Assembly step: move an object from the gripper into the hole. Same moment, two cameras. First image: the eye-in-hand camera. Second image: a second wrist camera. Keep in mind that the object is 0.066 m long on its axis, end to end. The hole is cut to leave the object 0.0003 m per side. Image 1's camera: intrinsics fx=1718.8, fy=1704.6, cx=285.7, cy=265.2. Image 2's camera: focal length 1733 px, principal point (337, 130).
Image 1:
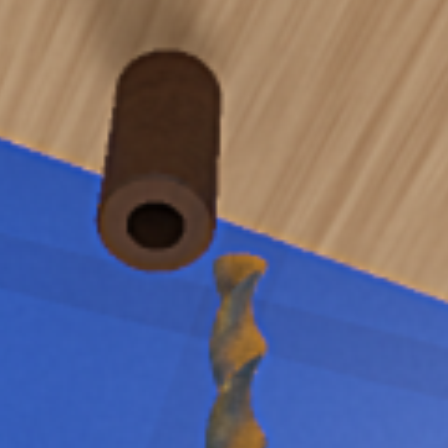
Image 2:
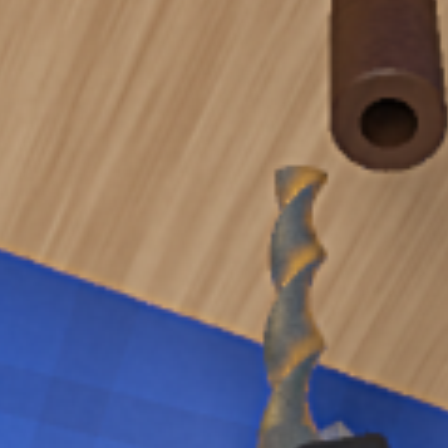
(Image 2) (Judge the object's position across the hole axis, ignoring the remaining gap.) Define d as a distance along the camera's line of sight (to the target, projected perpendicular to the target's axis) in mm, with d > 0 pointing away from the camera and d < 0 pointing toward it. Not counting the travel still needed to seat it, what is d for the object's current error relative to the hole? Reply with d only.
0.9
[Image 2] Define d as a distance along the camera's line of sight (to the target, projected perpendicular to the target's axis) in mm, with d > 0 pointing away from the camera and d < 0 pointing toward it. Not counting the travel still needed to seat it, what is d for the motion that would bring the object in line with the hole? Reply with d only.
-0.9
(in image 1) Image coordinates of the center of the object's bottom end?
(240, 263)
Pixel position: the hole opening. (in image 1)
(155, 226)
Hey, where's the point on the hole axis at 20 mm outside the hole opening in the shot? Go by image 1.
(142, 356)
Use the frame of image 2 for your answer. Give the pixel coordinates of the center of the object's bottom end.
(301, 175)
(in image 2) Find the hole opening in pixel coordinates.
(388, 123)
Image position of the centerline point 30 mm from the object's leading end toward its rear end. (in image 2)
(293, 387)
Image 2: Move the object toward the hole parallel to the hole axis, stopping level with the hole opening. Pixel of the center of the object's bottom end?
(302, 132)
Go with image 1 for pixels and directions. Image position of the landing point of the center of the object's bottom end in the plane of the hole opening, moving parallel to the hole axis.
(241, 216)
